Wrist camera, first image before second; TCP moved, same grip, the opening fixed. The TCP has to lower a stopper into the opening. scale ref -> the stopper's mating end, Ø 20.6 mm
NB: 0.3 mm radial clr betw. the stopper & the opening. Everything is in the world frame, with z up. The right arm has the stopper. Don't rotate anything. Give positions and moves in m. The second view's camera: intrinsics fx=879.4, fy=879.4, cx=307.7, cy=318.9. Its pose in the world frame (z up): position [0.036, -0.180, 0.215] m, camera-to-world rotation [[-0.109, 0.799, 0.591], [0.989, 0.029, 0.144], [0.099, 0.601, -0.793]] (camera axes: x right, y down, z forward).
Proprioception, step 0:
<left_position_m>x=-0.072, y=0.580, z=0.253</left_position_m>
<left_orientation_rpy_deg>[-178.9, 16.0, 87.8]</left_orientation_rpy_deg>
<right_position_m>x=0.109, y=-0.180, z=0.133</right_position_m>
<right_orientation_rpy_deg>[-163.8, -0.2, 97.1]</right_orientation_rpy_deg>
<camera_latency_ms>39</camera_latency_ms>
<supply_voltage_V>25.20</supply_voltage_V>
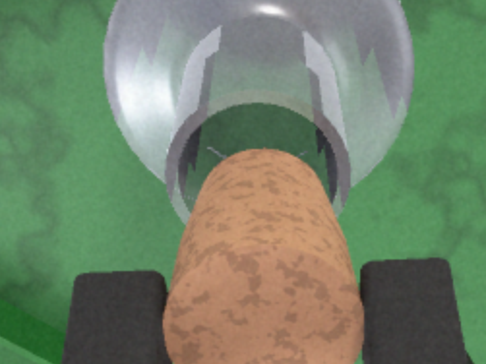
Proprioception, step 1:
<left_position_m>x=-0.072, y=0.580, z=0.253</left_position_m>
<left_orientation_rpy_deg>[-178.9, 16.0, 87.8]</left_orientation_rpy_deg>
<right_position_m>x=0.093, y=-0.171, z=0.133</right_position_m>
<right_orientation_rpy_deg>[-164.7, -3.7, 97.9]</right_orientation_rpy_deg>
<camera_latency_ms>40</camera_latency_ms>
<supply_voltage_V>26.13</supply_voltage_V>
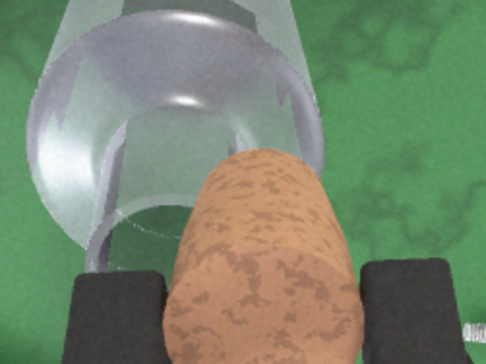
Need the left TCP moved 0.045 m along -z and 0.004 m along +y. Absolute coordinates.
x=-0.072, y=0.584, z=0.208
